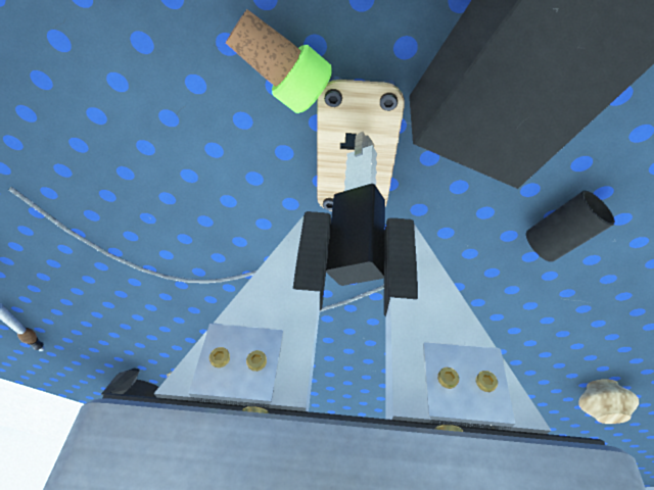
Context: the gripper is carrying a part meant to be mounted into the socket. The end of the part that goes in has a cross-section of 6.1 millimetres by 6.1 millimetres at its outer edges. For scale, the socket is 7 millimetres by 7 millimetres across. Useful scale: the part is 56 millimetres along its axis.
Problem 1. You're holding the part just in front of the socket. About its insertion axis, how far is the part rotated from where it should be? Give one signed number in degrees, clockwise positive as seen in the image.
-30°
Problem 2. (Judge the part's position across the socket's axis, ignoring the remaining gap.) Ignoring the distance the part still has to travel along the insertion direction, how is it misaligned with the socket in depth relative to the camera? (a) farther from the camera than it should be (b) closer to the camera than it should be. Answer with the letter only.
b
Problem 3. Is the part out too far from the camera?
No
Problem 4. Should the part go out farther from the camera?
Yes
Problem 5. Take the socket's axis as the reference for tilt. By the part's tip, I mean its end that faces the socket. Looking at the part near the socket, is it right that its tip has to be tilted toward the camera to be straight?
No
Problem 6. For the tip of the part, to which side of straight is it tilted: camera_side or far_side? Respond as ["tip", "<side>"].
["tip", "camera_side"]
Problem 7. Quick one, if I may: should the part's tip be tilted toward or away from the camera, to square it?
Away
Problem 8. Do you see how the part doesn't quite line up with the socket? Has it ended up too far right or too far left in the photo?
It's ended up too far right.
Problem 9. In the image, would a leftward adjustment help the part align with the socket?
Yes
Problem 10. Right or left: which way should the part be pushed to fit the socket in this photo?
It should be pushed to the left.
